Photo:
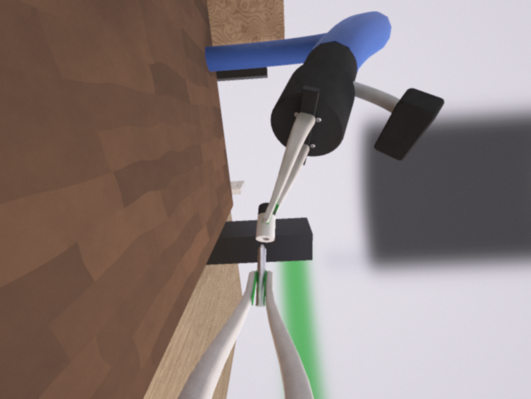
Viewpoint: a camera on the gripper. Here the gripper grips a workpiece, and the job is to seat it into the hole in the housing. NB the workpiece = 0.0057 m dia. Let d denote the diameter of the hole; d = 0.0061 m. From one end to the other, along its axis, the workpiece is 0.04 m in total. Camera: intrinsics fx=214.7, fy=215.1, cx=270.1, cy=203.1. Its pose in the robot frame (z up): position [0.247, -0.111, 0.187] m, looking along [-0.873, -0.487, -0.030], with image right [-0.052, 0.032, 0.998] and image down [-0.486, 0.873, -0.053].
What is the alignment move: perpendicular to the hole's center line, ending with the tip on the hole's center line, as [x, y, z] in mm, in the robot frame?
[-8.0, 0.1, 1.1]
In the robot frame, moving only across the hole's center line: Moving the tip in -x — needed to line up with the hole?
yes
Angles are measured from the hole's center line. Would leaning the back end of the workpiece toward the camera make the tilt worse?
Yes
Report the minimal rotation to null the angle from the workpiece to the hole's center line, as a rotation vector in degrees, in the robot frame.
[-3, 1, 6]
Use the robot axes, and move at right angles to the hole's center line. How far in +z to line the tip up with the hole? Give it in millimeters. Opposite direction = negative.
+1.1
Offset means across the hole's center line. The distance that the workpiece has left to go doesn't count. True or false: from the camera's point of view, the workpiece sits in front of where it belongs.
True
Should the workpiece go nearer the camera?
No
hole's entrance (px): [265, 239]
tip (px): [262, 244]
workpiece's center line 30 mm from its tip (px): [260, 289]
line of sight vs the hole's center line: 71 degrees
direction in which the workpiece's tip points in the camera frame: [0.00, -0.81, 0.58]
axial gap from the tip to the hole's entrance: 7.2 mm
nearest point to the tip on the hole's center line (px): [264, 248]
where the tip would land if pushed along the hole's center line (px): [262, 235]
